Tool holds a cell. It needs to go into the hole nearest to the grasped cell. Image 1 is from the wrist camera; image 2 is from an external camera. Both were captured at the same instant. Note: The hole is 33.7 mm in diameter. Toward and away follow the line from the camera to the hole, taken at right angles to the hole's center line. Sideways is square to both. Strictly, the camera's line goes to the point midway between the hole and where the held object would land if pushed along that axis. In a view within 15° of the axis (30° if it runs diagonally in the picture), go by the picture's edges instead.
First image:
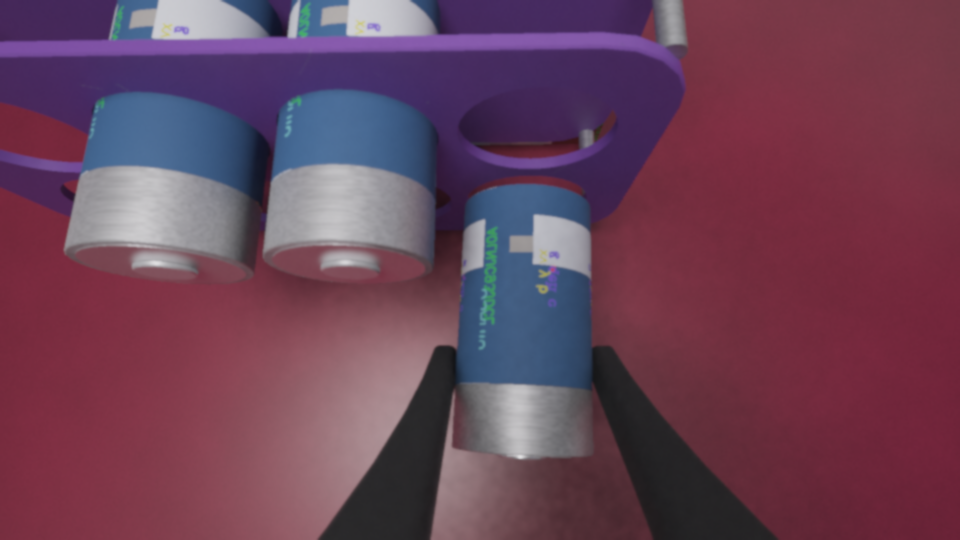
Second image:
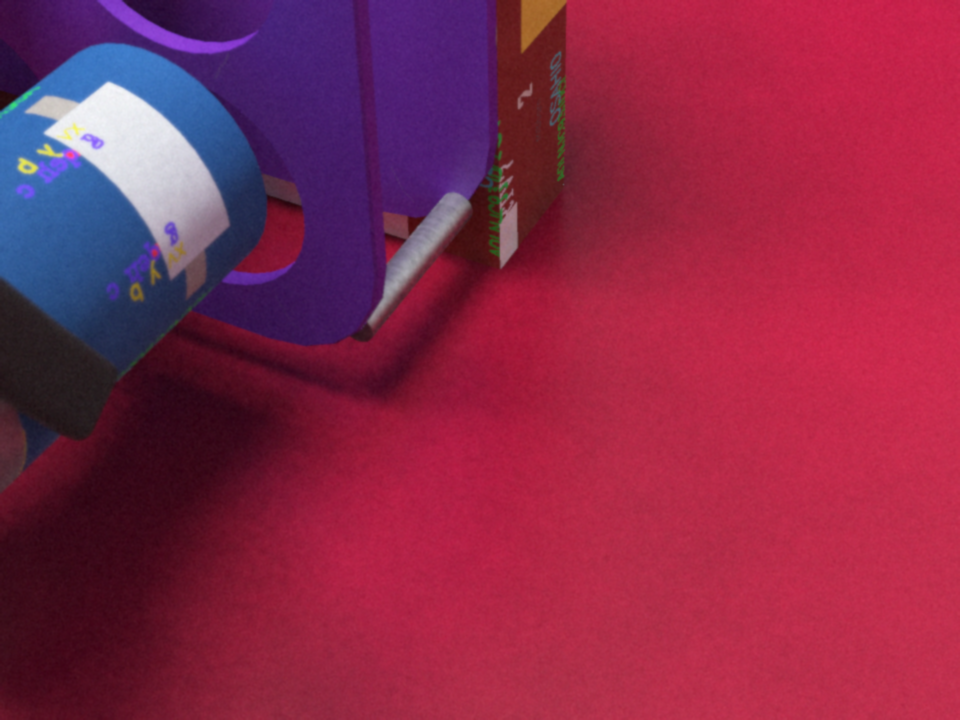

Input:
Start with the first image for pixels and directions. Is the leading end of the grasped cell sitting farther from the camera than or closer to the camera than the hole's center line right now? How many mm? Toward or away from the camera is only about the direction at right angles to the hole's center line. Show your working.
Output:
The first image: tip at [526, 209], hole at [526, 201]
The second image: tip at [161, 157], hole at [195, 181]
Let g be the gap along the axis, d the offset away from the first image's camera, and s the offset to the right in the first image
s ≈ 0.2 mm
In the first image it looks 2.2 mm out along the axis: 0.93 g + 0.38 d = 2.2
In the second image it looks -5.1 mm across the axis (down is positive): 0.69 d + 0.72 s = -5.1
Solving: g = 5.5 mm, d = -7.6 mm
So: 7.6 mm closer
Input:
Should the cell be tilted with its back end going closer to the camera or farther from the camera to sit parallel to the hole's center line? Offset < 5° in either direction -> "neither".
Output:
neither
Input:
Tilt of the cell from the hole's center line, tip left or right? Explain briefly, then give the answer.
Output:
Tip at [526, 209]
50 mm back along its center line: [522, 403]
If it were straight, that would be at [530, 403]
The difference has a component of 8.1 px left
At about 4.16 px/mm, that's 8.1 / 4.16 = 1.9 mm
Its back end leans asin(1.9 / 50) = 2° that way, so its tip points right
So: Right
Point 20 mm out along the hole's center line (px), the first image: [527, 269]
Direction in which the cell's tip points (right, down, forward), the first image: [0.05, -0.96, 0.27]
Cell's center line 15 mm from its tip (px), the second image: [87, 221]
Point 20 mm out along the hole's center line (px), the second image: [105, 270]
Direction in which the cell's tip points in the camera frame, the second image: [0.50, -0.59, 0.64]
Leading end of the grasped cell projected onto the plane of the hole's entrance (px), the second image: [185, 134]
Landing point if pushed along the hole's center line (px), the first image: [526, 190]
